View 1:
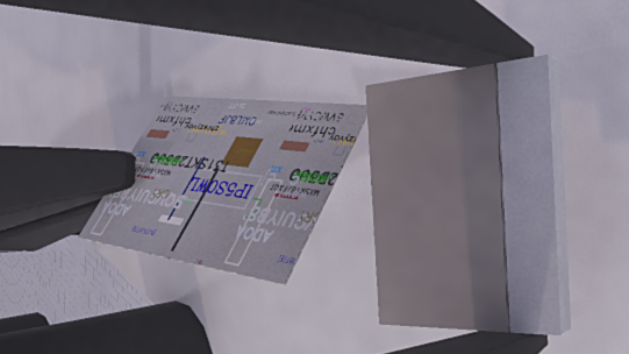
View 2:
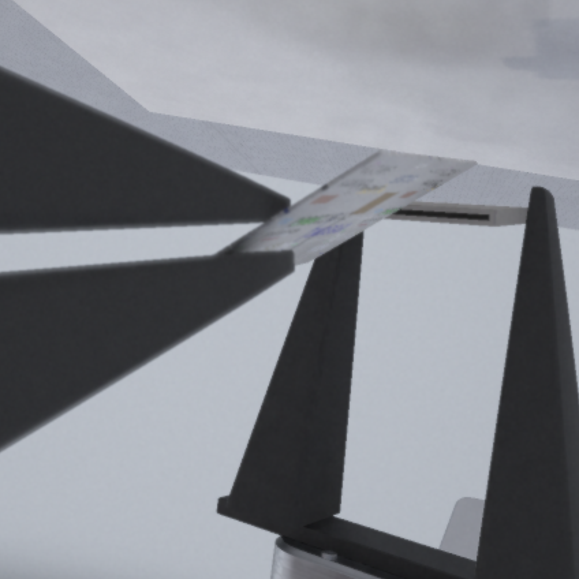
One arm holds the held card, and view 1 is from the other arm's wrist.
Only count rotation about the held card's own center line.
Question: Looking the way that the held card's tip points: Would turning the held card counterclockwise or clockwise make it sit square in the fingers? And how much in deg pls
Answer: 26° clockwise
